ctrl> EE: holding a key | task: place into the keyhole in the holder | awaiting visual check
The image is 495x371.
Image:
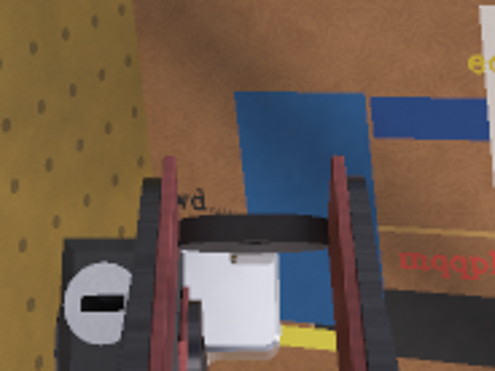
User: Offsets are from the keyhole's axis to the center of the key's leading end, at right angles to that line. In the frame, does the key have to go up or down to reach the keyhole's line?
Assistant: It has to go down in the frame.
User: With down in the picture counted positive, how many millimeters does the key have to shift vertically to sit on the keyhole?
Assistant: 6.8 mm
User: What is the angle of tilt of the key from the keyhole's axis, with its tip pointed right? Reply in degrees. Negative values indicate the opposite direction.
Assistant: 0
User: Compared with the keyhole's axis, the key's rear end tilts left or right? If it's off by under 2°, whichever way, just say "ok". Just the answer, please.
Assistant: ok
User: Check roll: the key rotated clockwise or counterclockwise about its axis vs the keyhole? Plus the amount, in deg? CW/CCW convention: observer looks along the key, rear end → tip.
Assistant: 0°
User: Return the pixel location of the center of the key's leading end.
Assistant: [250, 258]
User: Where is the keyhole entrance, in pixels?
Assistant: [103, 303]
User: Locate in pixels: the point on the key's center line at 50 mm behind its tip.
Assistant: [254, 228]
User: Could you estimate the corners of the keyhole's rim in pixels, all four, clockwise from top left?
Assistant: [81, 295], [125, 294], [124, 311], [80, 311]
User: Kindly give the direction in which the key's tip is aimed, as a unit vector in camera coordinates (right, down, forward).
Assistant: [0.00, 0.34, 0.94]
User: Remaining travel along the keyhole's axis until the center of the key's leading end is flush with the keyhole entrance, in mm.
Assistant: Hard to tell when looking along the axis: roughly 0 to 15 mm. A side view would settle it.
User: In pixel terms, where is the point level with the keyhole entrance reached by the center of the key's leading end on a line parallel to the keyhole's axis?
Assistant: [250, 259]
